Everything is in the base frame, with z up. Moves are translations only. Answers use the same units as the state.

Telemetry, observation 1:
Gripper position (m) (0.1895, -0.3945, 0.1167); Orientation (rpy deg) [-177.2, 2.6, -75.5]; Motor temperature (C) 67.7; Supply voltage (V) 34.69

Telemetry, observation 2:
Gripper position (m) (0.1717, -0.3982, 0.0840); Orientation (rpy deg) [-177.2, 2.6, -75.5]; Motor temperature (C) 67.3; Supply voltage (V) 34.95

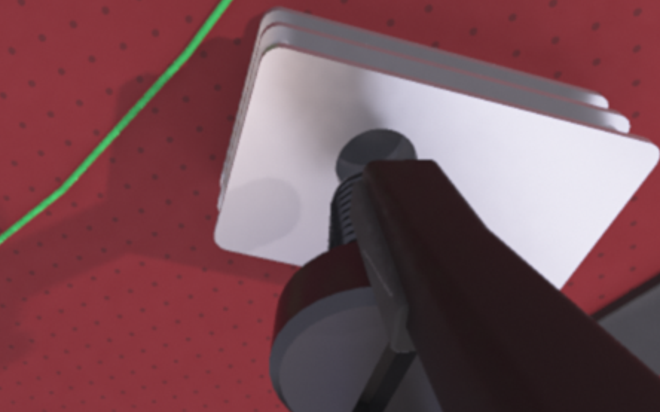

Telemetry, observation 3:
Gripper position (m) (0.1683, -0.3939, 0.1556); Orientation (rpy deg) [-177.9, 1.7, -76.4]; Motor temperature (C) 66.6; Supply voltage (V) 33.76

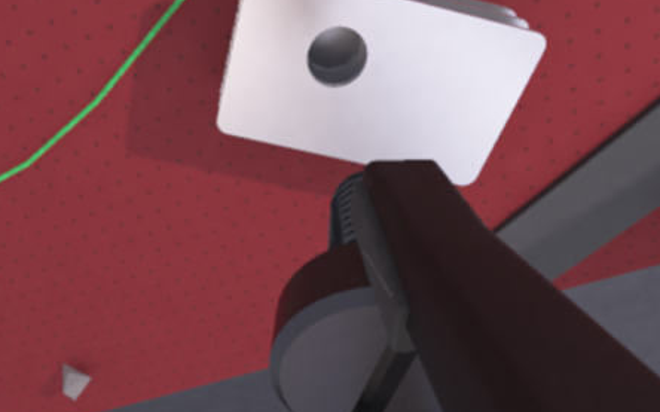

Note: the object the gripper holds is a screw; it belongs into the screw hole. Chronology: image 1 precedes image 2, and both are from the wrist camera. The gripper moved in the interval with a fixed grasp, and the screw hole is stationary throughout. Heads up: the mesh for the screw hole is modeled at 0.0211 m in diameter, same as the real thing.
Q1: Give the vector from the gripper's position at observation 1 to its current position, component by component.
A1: (-0.0212, 0.0006, 0.0389)

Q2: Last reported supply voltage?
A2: 33.76 V

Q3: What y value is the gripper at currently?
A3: -0.3939
